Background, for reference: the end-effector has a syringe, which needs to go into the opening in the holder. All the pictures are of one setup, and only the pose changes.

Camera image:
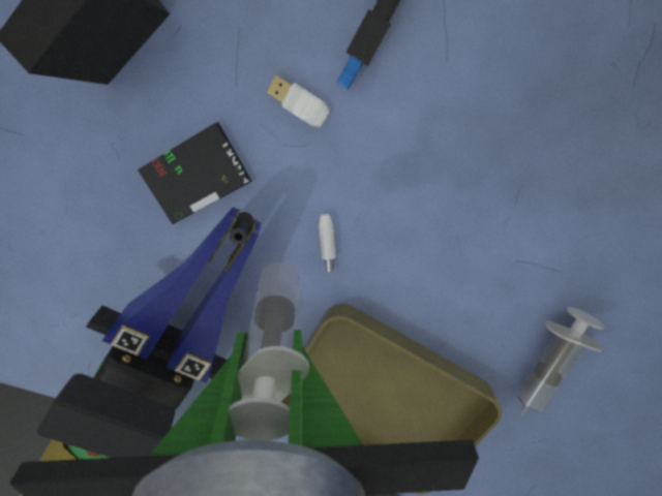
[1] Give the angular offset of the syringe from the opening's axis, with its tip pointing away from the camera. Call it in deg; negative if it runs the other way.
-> -5

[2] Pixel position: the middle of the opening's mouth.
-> (238, 236)

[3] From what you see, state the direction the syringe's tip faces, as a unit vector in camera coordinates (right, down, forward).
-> [-0.03, -0.55, 0.83]

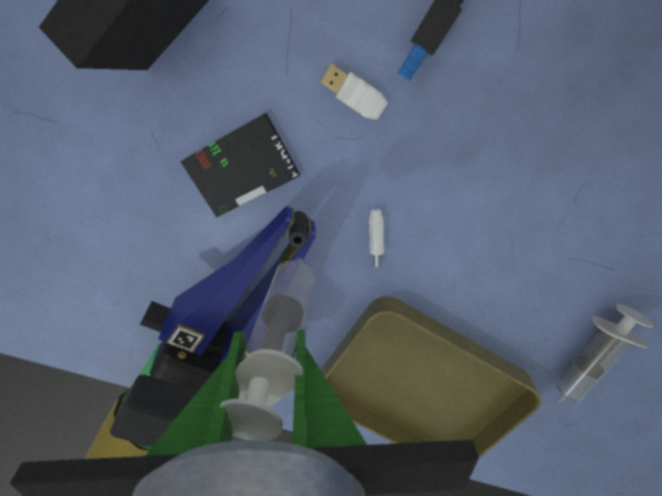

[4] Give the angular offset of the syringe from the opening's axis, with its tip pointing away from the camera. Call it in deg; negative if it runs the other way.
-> -2

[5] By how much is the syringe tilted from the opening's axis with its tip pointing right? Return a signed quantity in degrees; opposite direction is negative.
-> 10

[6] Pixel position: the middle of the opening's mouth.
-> (297, 240)

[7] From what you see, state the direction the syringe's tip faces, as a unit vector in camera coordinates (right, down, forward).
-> [0.12, -0.57, 0.81]

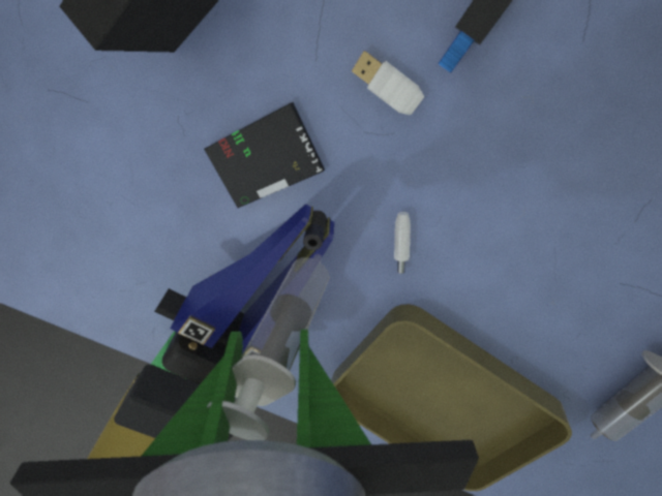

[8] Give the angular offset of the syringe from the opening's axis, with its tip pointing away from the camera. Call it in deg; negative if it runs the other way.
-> -5

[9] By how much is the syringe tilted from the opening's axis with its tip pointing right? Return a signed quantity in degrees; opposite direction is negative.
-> 11

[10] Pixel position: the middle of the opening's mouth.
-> (312, 242)

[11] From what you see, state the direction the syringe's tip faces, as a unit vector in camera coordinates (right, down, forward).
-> [0.29, -0.62, 0.73]

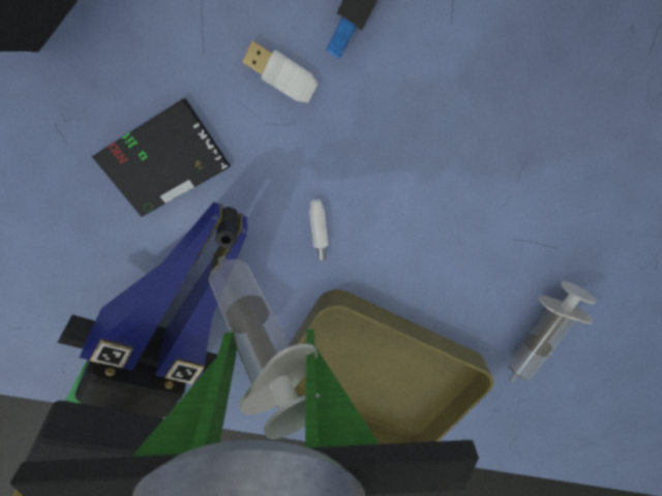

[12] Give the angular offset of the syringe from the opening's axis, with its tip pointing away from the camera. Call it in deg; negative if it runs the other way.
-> 0

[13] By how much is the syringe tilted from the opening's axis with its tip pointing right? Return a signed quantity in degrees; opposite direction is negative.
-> -21

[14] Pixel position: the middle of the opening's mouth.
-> (225, 240)

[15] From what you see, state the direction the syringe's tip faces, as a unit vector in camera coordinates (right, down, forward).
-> [-0.48, -0.61, 0.63]

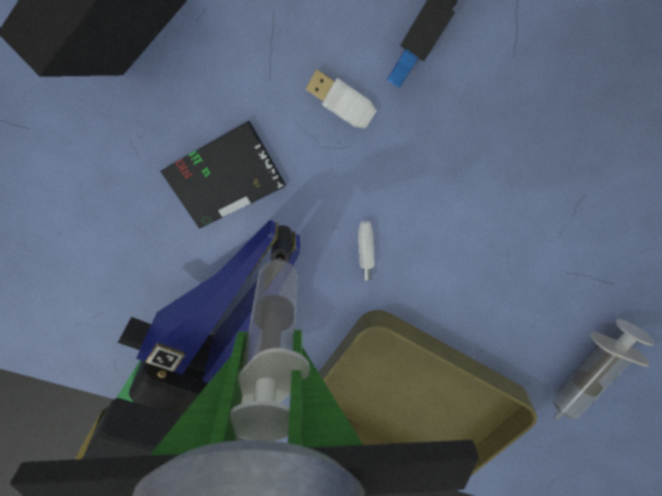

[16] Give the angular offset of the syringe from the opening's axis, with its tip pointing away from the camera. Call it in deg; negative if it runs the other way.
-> 0

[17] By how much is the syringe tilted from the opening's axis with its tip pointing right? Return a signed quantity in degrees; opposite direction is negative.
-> 0

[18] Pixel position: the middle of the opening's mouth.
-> (280, 257)

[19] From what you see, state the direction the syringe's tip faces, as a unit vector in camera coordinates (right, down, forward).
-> [-0.05, -0.58, 0.81]

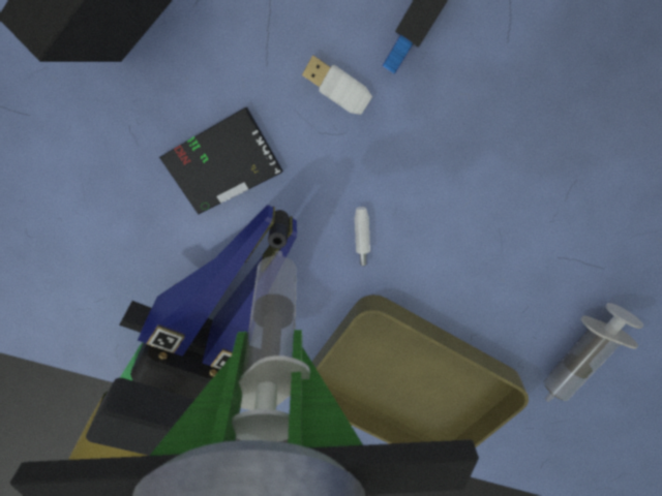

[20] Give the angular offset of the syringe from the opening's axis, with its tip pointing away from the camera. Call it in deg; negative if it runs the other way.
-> -4

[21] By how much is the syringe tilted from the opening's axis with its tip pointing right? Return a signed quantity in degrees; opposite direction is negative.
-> -1

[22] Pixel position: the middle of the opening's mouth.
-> (277, 241)

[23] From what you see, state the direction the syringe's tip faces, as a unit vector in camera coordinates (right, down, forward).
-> [-0.05, -0.65, 0.75]

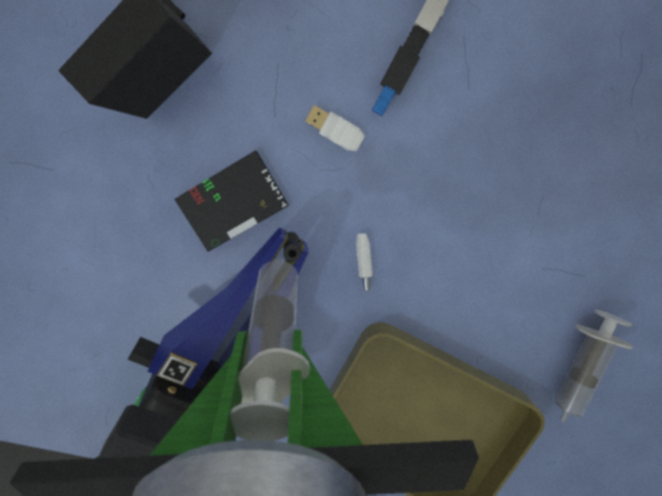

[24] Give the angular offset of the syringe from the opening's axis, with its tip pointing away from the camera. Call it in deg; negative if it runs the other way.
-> -14

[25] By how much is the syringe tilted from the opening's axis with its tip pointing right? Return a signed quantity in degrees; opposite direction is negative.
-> 5

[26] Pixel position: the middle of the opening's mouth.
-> (292, 253)

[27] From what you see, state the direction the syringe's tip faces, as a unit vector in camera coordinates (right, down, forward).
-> [-0.05, -0.58, 0.81]

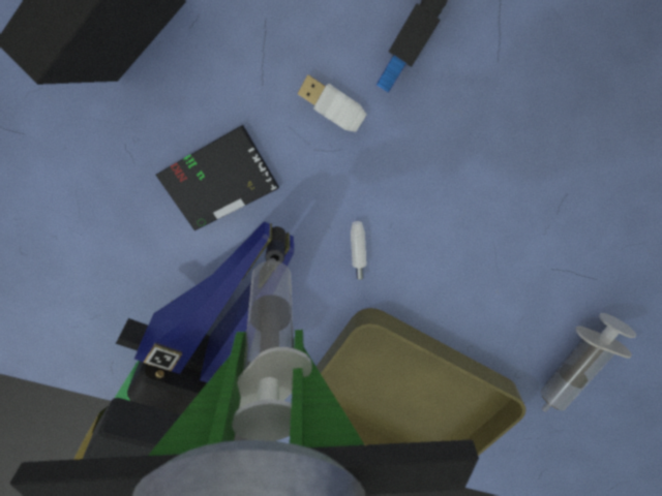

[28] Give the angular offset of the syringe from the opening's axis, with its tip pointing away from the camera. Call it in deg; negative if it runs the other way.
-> 1

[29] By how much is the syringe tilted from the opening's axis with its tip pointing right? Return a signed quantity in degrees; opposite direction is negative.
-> -3

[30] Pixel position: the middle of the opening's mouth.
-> (274, 258)

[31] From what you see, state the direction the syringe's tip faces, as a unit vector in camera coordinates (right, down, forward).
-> [-0.12, -0.57, 0.81]
